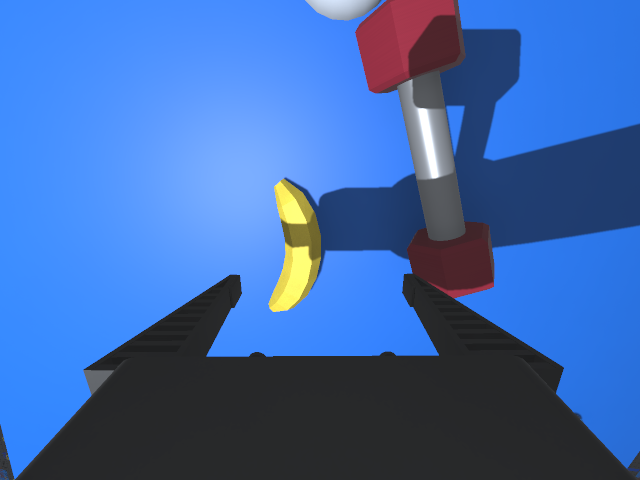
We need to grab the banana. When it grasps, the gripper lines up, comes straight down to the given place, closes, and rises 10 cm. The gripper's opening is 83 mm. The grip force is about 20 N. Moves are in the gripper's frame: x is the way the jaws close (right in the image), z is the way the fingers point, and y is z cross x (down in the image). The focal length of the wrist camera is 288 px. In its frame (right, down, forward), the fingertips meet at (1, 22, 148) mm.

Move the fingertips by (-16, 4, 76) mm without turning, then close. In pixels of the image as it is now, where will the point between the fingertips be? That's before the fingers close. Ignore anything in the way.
(301, 243)

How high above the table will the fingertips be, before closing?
7 mm

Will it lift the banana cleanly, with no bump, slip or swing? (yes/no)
yes

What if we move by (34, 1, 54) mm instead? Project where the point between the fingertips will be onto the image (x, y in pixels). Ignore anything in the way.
(370, 248)

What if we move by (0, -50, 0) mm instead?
(321, 186)

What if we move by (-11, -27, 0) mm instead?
(299, 234)

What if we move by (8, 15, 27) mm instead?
(335, 284)
